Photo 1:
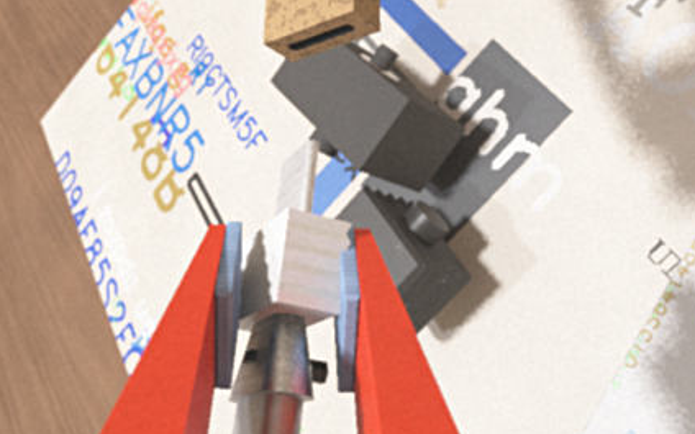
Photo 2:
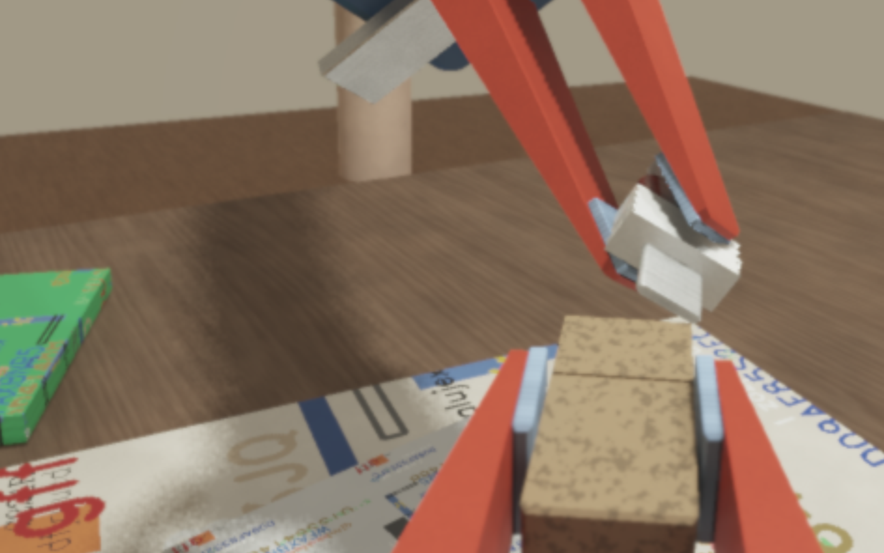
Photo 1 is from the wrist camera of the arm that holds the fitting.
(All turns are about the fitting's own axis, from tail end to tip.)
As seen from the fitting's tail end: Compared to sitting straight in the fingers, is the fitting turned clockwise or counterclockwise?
Clockwise
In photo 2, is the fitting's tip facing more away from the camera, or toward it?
Toward
